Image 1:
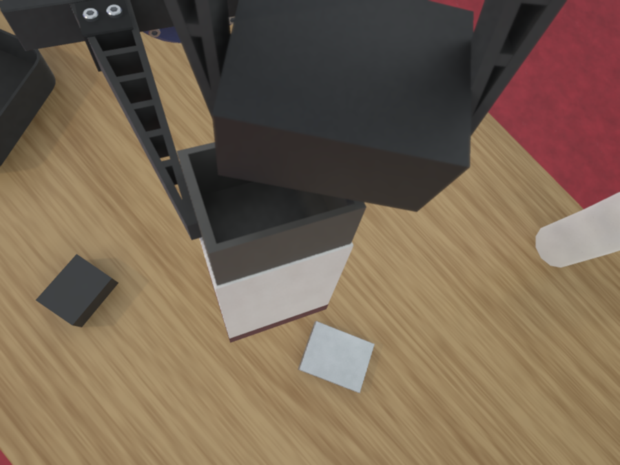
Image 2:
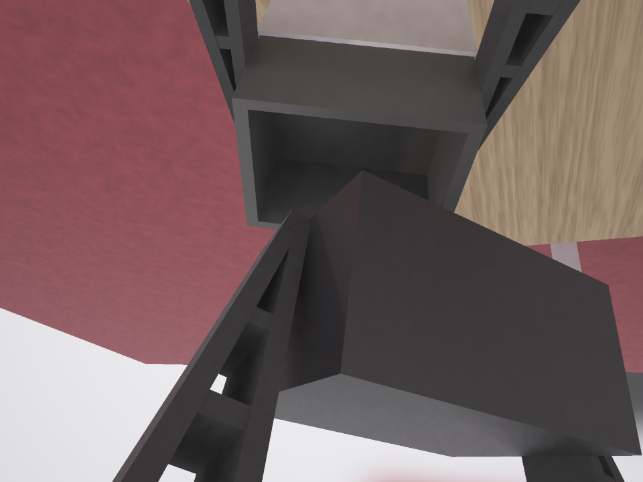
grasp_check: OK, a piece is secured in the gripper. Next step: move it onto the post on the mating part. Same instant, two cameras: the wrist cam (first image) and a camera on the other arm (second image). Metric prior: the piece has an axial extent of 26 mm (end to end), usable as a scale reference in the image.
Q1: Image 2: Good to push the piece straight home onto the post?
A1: Not yet. Tilt the piece's rear end 11° closer to the camera, pivoting on its leading end. Roll it 27° counterclockwise, as seen from its rear end. Shift the piece 14.3 mm left and 3.6 mm closer to the camera. Then guide it straight on.

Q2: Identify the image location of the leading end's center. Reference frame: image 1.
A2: (329, 126)

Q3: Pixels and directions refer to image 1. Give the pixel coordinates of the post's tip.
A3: (270, 178)

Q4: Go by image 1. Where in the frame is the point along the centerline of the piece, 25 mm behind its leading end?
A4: (353, 62)

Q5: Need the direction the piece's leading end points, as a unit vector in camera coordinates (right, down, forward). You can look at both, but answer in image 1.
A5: [-0.16, 0.28, 0.95]

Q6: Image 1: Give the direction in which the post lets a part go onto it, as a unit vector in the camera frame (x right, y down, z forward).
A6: [-0.10, 0.45, 0.89]

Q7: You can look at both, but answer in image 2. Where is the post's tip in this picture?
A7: (349, 183)

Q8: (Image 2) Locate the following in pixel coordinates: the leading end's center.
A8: (419, 274)

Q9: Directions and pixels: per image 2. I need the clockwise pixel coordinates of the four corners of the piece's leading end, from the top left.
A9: (257, 266), (362, 168), (608, 283), (451, 333)

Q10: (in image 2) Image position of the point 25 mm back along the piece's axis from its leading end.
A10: (415, 420)

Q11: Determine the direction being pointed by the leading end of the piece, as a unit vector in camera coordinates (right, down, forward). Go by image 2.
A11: [0.13, -0.86, 0.49]

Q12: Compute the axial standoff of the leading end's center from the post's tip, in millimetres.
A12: 19.9 mm

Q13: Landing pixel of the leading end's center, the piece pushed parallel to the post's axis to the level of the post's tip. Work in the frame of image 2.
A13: (417, 197)

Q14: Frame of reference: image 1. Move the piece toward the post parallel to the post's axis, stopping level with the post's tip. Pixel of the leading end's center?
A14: (319, 171)

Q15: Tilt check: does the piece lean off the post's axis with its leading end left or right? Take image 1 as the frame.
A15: left

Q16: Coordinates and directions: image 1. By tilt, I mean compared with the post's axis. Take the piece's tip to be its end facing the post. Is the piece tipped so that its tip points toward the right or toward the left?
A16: Its tip points toward the left.
